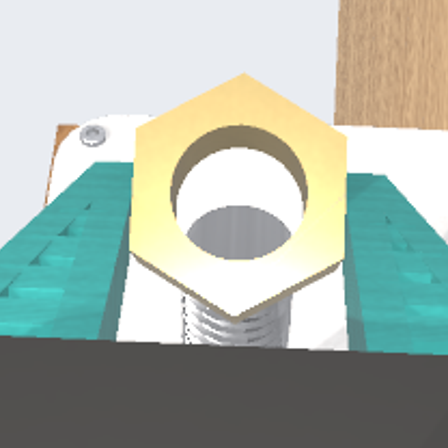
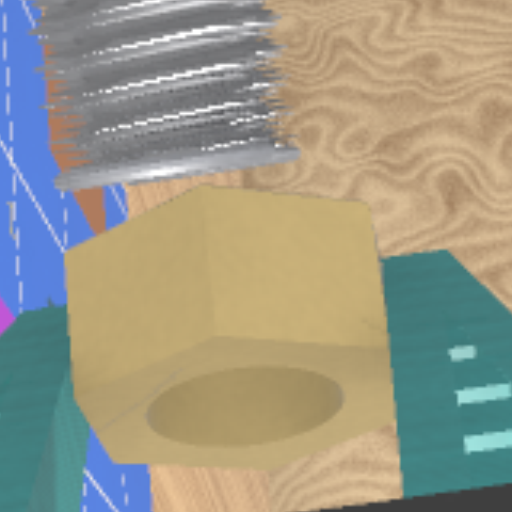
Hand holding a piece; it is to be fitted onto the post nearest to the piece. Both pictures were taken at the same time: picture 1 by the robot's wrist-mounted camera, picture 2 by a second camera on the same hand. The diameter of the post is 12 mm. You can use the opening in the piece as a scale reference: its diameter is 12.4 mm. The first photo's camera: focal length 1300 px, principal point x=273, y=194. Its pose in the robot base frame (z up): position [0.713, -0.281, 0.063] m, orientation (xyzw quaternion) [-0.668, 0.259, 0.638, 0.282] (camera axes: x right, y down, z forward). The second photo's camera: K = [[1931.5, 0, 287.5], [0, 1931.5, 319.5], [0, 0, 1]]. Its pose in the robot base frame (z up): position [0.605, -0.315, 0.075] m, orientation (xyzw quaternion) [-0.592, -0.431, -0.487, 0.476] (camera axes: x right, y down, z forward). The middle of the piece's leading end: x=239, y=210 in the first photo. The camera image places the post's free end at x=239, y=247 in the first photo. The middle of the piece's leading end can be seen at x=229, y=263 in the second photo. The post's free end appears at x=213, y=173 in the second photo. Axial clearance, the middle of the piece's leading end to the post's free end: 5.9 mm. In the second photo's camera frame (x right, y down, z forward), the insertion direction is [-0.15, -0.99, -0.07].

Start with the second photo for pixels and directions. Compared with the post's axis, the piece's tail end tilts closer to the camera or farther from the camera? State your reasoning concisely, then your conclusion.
If it were straight, the piece would be seen about 92° from end-on
It's seen about 63° from end-on
Its tail end leans 92 - 63 = 29° closer to the camera, so its leading end points farther from the camera
Answer: closer
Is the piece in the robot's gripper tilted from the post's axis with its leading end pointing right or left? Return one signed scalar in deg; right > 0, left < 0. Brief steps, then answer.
Leading end at x=229, y=263
10 mm back along its center line: x=245, y=405
If it were straight, that would be at x=252, y=416
The difference has a component of 5.9 px left
At about 15.75 px/mm, that's 5.9 / 15.75 = 0.4 mm
Its tail end leans asin(0.4 / 10) = 2° that way, so its leading end points right
Answer: +2
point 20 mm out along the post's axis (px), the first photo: x=246, y=111
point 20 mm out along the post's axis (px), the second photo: x=259, y=478
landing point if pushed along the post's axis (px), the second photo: x=215, y=172
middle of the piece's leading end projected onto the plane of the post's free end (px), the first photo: x=237, y=247
